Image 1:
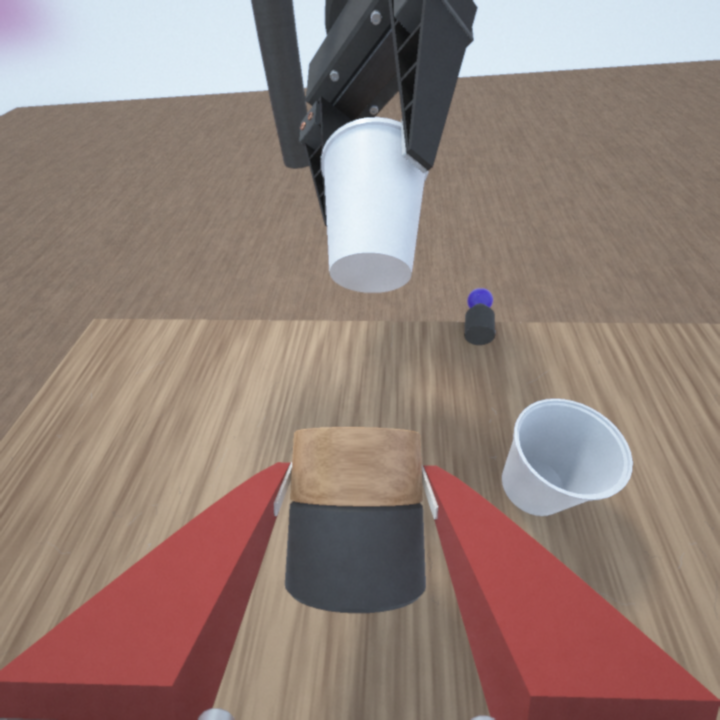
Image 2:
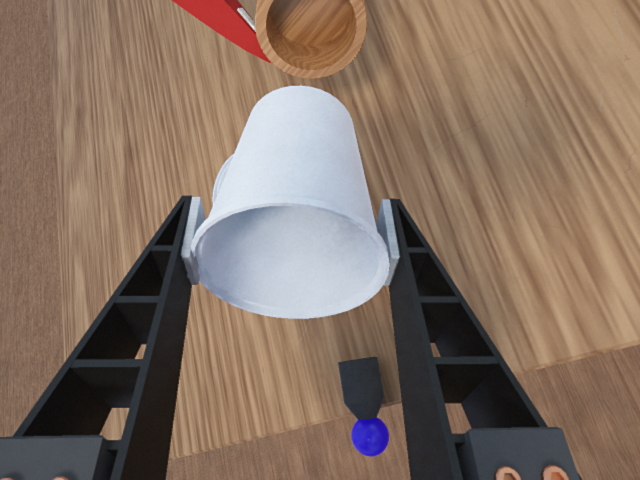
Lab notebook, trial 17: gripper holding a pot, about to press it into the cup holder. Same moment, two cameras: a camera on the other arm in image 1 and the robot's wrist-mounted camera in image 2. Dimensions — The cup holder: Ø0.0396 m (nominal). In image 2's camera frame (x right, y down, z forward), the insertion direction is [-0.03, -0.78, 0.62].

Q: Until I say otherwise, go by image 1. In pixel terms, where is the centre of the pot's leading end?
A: [370, 274]
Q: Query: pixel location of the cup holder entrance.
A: [357, 433]
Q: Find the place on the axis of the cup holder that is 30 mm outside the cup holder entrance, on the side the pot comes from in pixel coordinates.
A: [358, 361]
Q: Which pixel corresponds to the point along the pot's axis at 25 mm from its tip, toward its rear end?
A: [372, 225]
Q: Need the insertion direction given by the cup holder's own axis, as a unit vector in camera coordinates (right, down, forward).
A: [-0.01, 0.96, -0.28]
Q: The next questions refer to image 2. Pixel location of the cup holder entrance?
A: [311, 28]
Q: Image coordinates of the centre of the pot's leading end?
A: [301, 132]
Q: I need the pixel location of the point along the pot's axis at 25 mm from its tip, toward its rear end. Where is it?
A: [297, 183]
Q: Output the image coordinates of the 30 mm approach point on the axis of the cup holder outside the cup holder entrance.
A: [312, 65]
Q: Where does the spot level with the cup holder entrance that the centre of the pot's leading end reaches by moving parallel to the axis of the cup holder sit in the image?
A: [300, 33]
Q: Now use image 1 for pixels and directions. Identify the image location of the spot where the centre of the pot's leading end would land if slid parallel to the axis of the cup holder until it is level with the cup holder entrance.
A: [369, 433]
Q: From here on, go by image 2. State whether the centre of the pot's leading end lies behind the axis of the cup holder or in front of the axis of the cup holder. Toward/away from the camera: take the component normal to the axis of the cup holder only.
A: Behind
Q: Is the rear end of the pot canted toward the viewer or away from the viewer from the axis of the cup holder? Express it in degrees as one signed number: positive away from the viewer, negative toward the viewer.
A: 0
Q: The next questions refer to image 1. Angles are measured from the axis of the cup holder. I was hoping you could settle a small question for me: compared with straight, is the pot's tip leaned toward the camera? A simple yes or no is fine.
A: No
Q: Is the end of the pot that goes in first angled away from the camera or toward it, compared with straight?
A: away
